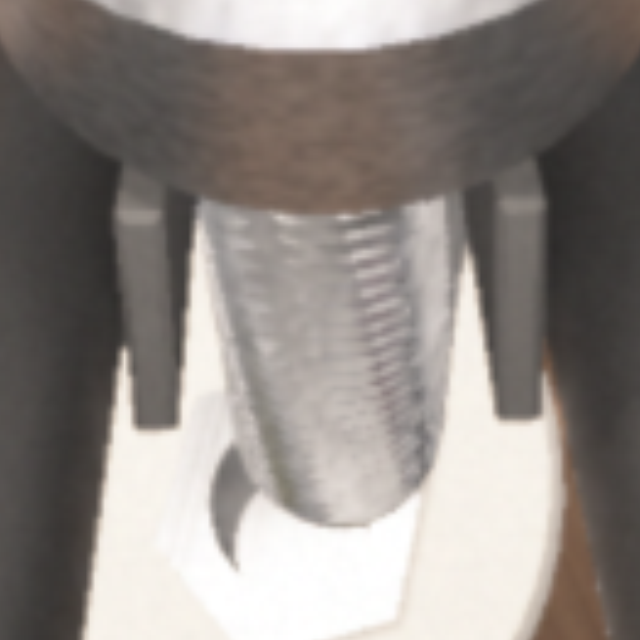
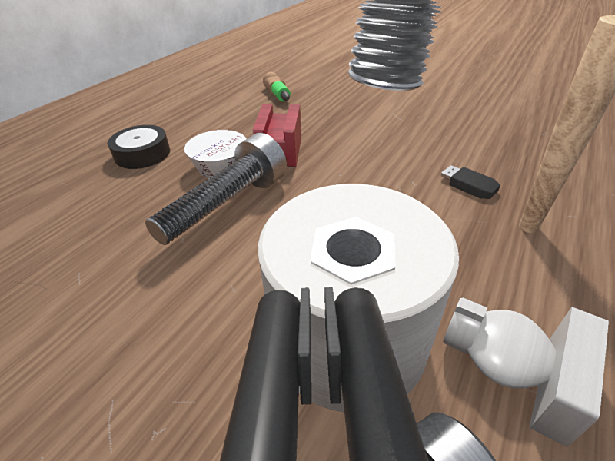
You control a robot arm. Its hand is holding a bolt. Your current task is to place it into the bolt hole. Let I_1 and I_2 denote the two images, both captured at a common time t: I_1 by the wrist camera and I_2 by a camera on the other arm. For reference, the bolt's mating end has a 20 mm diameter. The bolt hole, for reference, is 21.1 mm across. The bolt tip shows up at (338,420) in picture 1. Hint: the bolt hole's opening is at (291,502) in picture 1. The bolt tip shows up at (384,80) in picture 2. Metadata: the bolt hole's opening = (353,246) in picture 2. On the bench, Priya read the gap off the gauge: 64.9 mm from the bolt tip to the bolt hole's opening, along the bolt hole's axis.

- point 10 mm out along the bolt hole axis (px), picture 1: (288,493)
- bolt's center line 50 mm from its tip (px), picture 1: (331,189)
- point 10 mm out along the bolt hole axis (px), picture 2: (355,226)
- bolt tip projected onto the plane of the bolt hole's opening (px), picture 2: (366,255)
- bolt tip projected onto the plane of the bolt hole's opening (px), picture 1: (341,498)

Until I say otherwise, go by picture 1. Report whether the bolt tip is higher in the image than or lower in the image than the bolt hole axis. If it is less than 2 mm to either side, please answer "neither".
neither

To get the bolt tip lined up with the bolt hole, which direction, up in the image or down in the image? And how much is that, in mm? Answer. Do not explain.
down, 0.5 mm

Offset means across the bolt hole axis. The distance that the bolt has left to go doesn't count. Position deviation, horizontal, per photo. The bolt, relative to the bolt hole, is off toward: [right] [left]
Right

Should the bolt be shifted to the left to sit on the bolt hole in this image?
Yes

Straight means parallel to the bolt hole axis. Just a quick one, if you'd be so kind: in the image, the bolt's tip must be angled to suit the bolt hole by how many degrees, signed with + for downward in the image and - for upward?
-10°

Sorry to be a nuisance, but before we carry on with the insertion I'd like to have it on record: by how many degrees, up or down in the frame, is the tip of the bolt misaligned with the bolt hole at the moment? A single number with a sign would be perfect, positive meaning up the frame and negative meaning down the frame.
-10°
